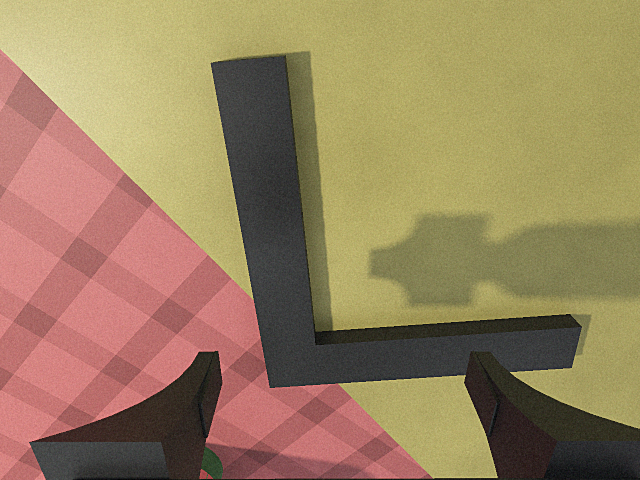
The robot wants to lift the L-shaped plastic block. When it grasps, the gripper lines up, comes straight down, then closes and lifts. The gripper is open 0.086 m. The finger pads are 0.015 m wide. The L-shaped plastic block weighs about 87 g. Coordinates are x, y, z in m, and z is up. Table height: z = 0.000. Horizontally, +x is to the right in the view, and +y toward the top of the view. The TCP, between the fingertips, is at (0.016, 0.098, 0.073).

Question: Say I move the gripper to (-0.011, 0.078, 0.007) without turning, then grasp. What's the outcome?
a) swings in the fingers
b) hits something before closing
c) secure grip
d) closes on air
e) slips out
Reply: c
